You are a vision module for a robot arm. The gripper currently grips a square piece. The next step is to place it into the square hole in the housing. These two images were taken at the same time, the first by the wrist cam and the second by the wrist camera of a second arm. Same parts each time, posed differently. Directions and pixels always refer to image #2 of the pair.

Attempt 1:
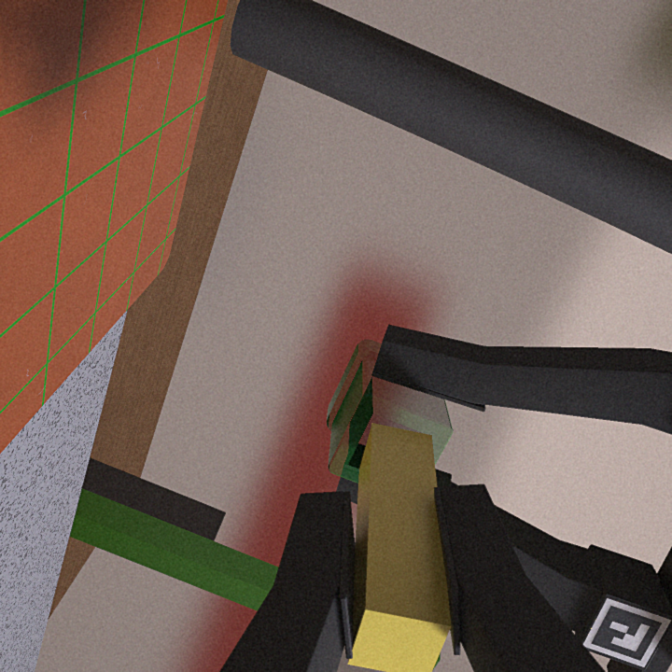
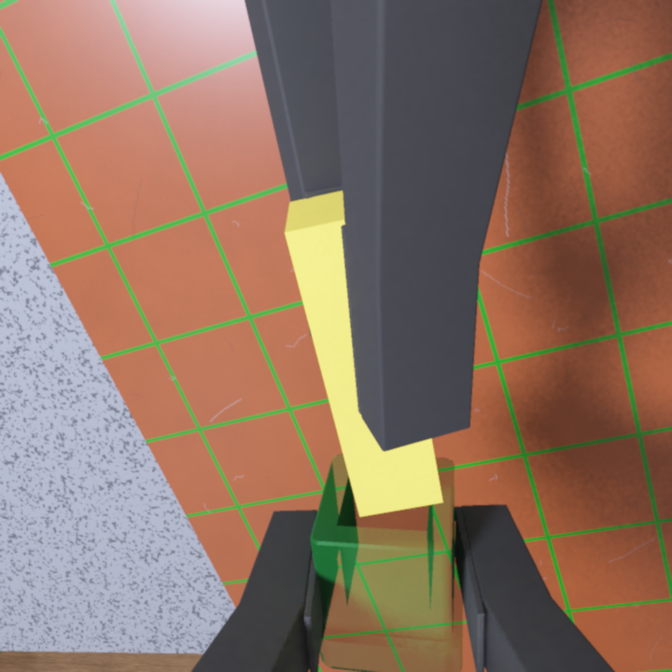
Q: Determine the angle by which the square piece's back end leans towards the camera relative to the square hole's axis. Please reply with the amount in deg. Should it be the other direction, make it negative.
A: 0

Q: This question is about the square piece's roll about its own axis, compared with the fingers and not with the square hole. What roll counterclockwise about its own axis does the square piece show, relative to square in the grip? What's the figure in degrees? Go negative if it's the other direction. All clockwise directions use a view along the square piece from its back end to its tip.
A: -16

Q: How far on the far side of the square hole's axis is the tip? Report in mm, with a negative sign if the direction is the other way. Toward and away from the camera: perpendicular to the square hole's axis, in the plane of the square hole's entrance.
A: -0.5
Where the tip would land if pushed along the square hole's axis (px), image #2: (398, 498)

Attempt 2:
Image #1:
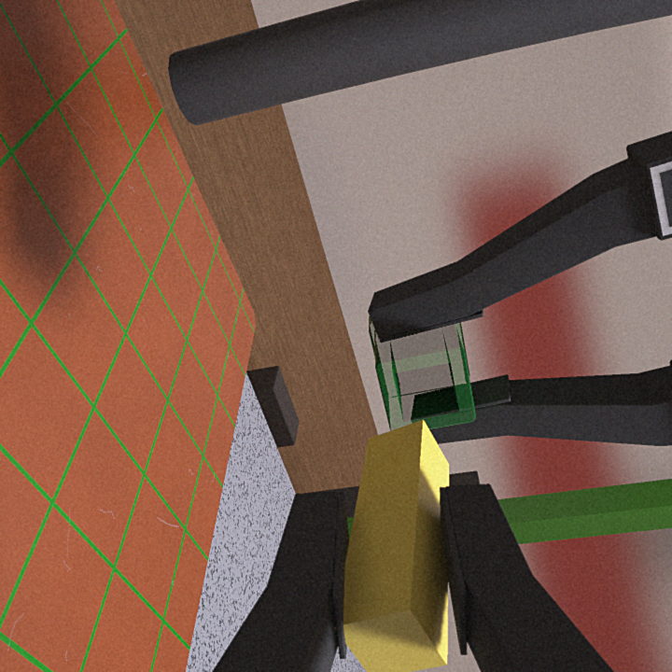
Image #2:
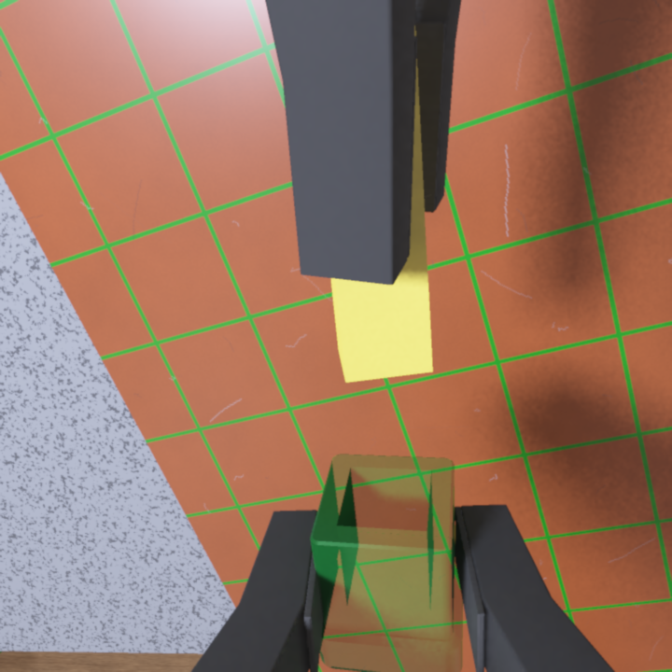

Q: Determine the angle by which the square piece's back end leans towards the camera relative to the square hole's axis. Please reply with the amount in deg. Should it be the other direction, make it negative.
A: -7

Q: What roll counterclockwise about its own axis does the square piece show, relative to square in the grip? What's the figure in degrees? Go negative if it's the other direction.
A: +24

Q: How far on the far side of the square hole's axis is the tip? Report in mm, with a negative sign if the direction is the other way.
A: +5.7
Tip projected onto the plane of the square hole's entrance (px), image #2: (391, 473)

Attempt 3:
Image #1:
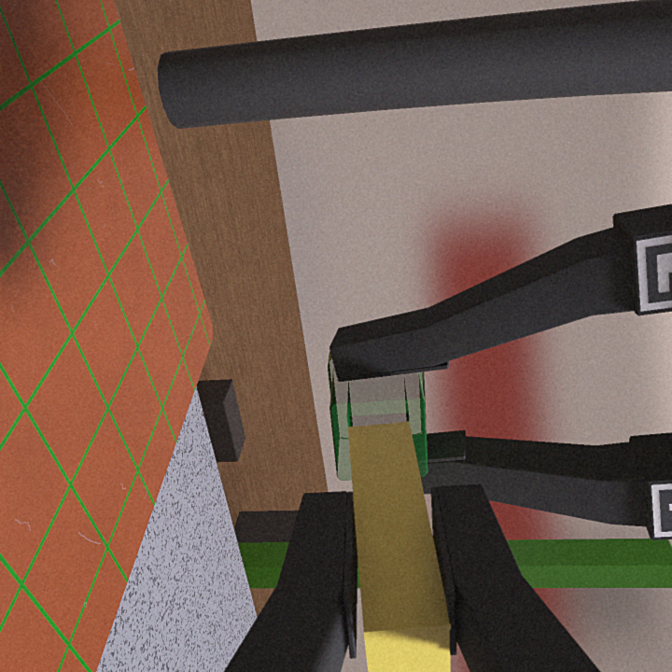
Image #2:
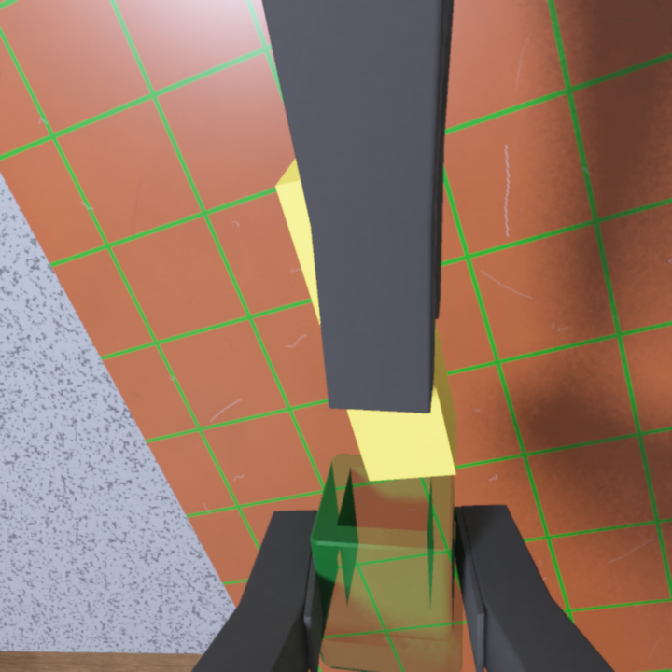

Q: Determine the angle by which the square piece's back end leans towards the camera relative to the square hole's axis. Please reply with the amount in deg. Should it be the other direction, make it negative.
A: +2

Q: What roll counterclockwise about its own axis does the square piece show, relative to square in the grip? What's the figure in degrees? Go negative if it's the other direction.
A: 0

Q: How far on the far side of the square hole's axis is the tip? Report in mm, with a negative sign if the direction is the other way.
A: -0.8
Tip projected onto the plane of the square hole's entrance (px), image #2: (417, 498)

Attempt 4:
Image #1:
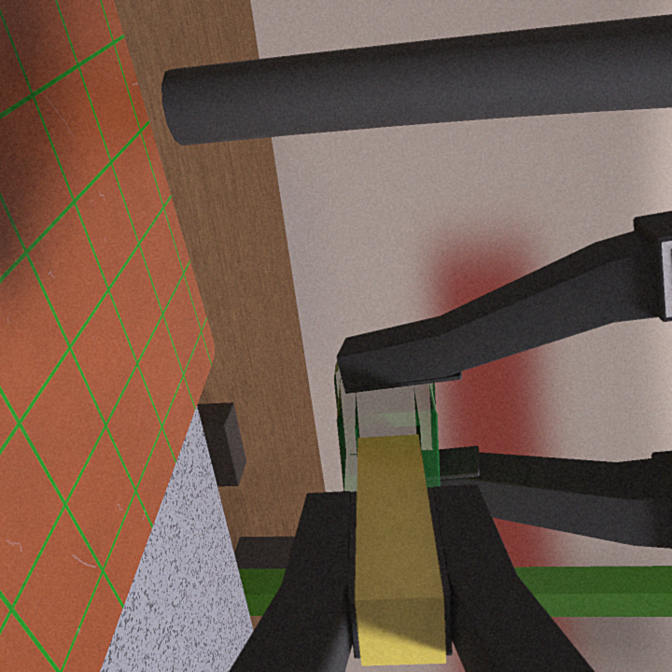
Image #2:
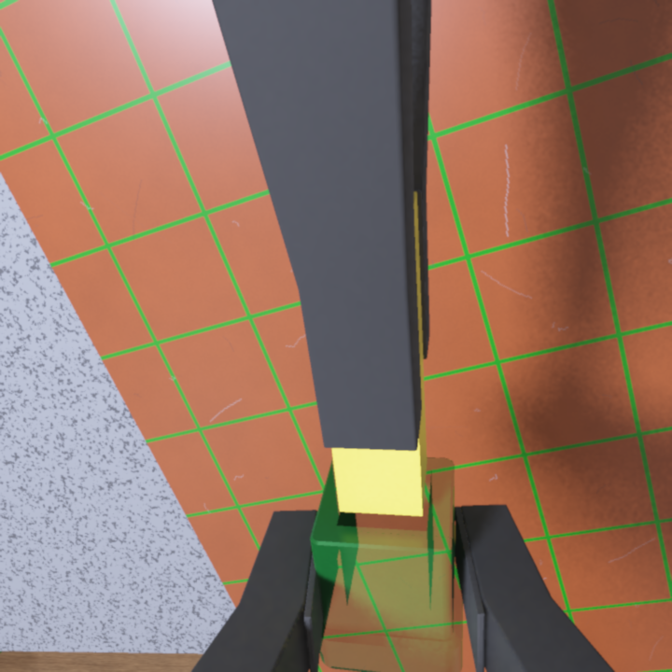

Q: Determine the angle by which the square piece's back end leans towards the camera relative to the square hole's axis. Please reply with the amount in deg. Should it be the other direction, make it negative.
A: 0

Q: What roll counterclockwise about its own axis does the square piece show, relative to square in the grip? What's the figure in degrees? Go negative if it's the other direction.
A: 0

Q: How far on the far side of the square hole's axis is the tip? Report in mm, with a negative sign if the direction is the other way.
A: 0.0
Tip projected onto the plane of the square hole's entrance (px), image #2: (386, 496)

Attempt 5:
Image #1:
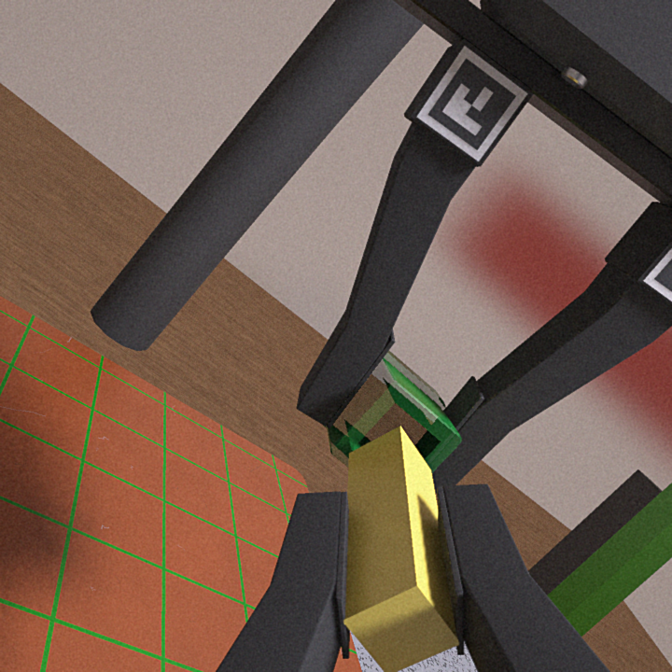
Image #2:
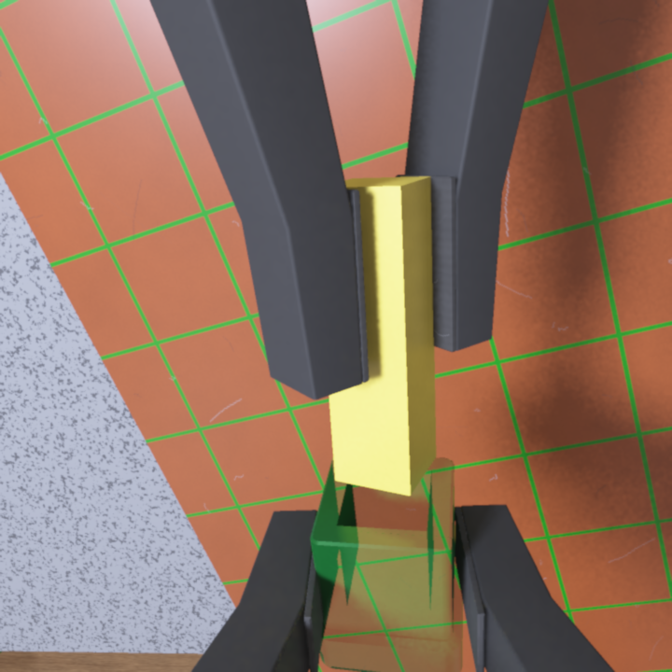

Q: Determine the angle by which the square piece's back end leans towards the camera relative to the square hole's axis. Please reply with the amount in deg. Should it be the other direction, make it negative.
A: -10

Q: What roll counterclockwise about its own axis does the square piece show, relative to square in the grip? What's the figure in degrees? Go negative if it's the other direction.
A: +28

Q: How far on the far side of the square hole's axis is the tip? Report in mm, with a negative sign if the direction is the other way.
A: +2.9
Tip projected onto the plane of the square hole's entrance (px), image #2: (388, 484)

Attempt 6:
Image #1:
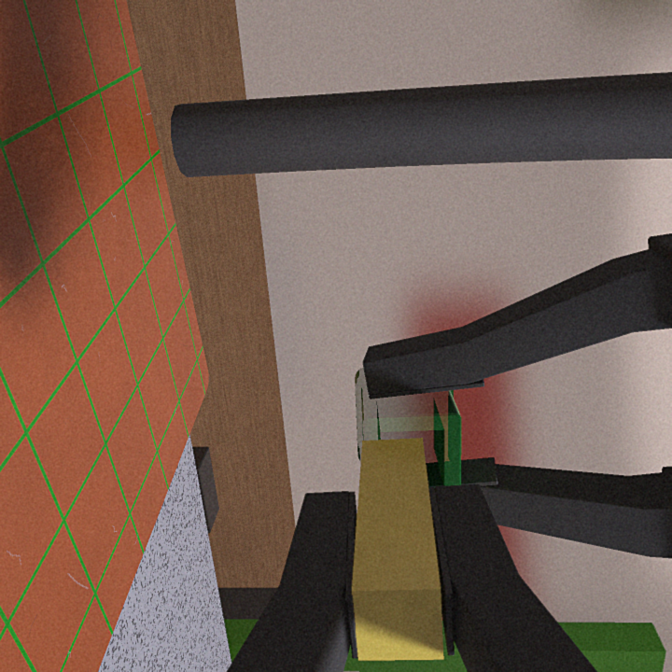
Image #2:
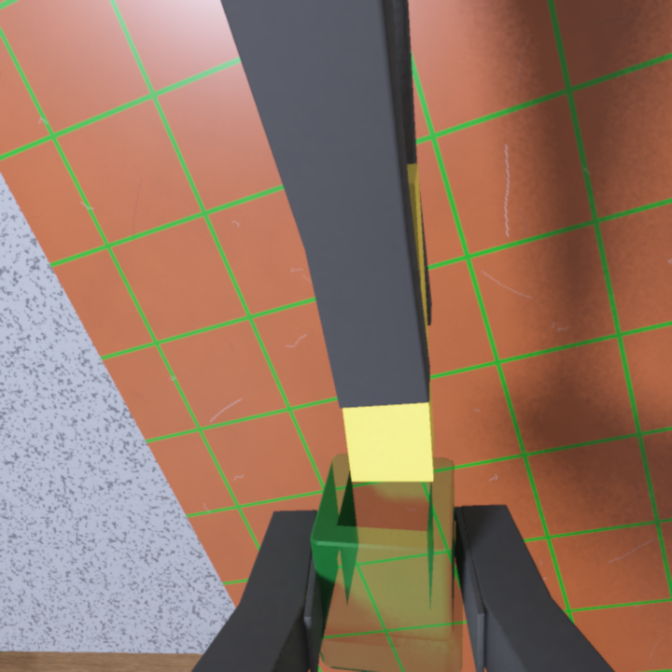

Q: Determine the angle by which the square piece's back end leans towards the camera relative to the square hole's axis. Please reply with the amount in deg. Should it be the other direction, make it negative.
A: -3

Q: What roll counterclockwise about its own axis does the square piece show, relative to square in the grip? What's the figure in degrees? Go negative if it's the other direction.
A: 0

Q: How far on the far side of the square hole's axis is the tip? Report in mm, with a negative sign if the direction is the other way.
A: +4.3
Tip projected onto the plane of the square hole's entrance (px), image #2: (396, 478)
